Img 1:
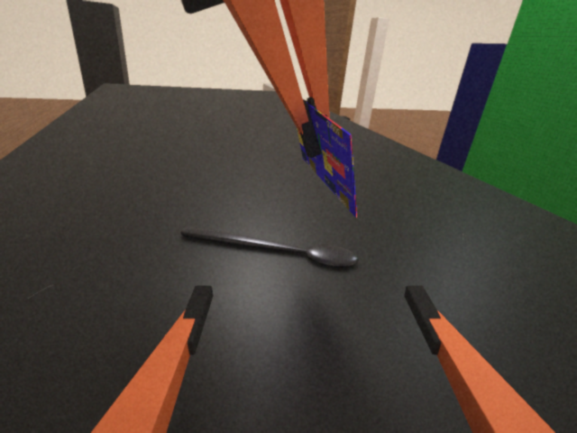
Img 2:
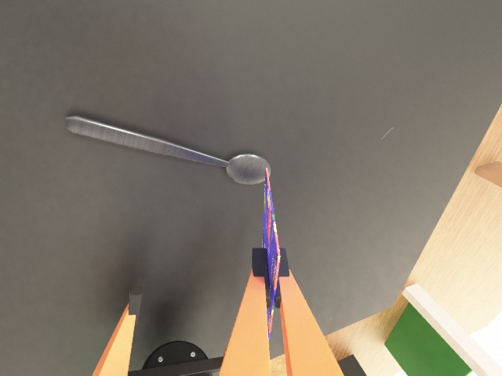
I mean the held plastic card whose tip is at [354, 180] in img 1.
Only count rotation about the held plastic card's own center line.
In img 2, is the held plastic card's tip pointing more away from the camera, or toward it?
away

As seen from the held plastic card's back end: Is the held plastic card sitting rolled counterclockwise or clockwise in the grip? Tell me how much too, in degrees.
2.8° counterclockwise

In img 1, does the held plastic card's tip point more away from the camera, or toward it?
toward
